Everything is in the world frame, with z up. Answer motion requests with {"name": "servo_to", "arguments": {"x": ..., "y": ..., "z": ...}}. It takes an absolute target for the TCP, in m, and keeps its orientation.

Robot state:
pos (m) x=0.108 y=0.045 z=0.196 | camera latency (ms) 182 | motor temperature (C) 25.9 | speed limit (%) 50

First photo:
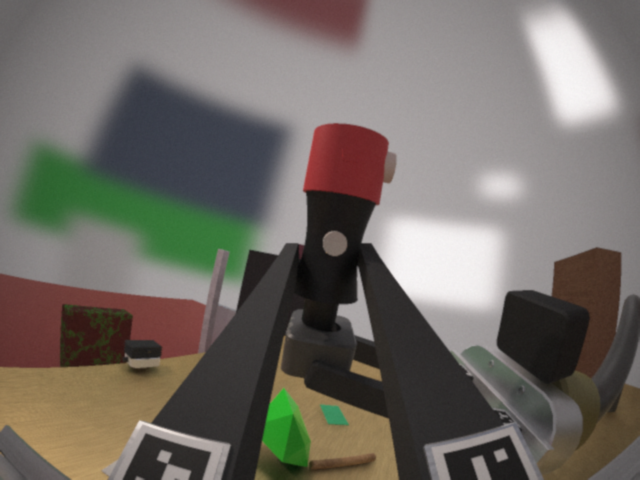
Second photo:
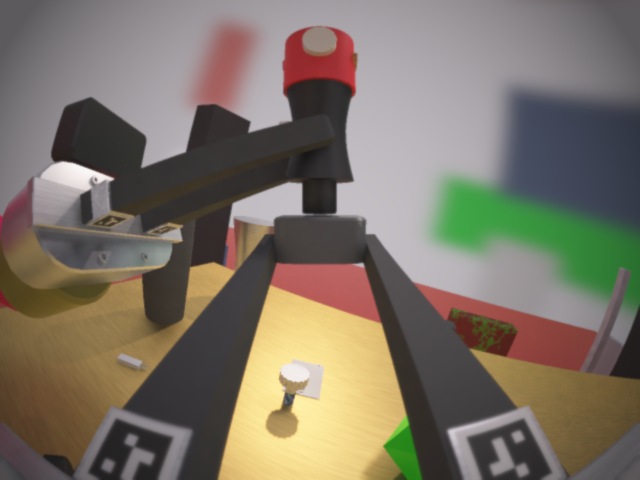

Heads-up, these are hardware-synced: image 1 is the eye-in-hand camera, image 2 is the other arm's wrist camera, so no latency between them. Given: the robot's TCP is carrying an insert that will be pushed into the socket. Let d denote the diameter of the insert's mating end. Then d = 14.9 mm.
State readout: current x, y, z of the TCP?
x=0.108 y=0.045 z=0.196

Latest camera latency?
182 ms

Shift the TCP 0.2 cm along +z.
{"name": "servo_to", "arguments": {"x": 0.108, "y": 0.045, "z": 0.198}}
